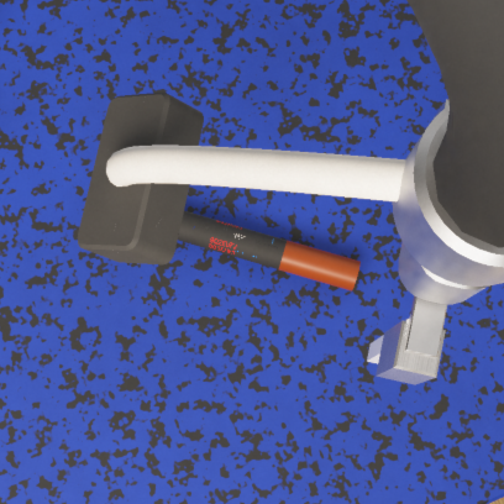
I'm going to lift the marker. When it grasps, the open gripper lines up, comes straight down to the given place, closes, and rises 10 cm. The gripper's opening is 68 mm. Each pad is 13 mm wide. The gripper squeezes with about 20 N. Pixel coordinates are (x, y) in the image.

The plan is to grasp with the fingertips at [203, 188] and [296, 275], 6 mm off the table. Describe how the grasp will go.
A finger hits the marker on the way in.
